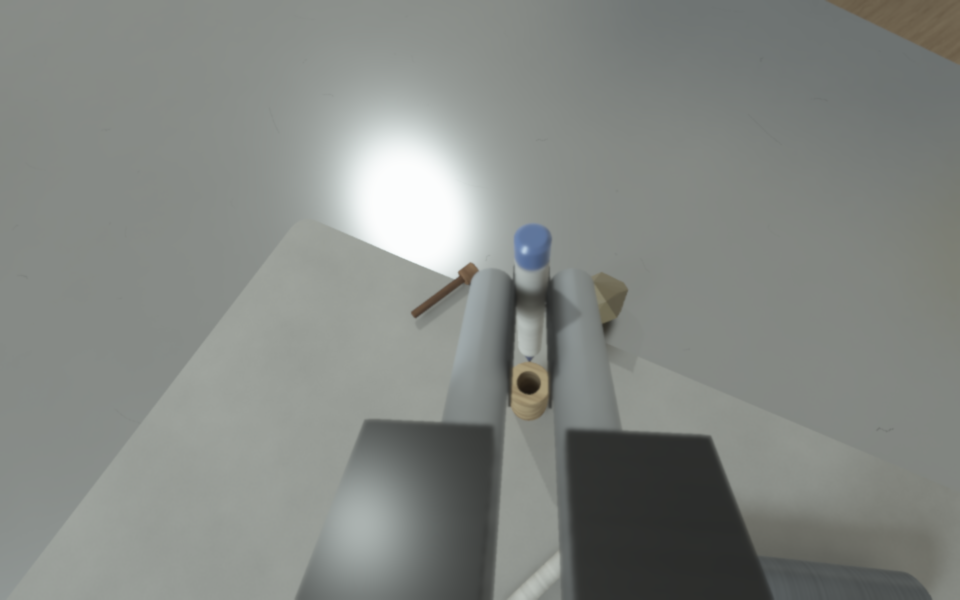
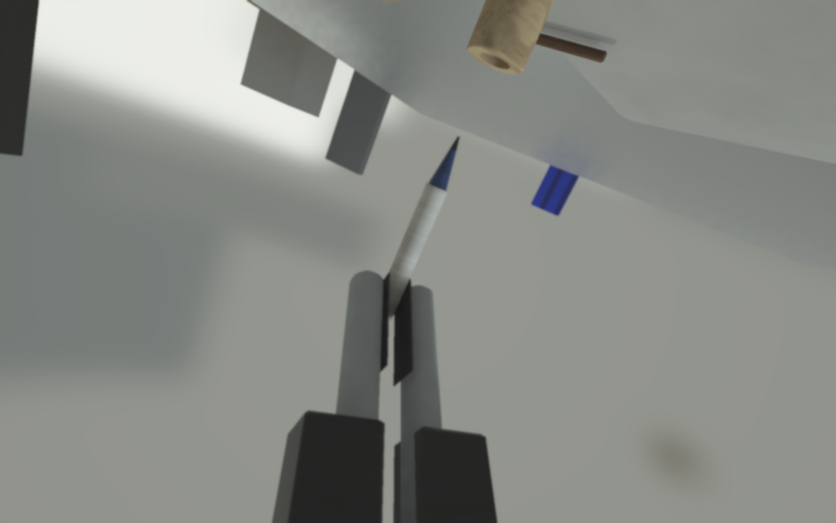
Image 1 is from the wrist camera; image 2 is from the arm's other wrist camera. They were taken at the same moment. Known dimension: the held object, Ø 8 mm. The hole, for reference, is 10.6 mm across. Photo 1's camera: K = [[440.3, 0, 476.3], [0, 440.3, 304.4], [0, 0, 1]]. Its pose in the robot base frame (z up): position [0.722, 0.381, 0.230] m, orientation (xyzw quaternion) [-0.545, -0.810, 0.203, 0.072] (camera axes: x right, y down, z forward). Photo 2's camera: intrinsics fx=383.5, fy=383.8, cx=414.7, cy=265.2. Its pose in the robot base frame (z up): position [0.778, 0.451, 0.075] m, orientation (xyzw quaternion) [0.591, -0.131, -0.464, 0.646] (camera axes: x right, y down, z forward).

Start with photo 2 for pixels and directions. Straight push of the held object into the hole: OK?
No. Move the held object 1.1 mm right and 2.2 mm closer to the camera. Then slide it straight in.
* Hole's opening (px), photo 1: [528, 382]
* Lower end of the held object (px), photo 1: [529, 361]
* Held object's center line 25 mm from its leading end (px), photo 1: [530, 338]
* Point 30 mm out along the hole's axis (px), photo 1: [528, 362]
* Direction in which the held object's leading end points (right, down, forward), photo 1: [0.10, 0.42, 0.90]
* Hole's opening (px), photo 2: [494, 61]
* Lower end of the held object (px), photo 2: [458, 136]
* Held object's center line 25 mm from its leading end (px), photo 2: [428, 206]
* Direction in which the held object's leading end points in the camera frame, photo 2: [0.39, -0.88, -0.28]
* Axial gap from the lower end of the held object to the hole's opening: 24.1 mm
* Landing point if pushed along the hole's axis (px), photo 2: [490, 61]
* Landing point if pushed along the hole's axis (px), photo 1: [529, 377]
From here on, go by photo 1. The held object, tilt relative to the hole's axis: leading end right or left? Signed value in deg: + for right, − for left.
0
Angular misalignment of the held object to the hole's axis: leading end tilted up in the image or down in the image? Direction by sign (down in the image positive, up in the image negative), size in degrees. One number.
1
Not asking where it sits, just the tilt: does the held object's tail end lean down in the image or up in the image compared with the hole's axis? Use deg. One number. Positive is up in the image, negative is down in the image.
1
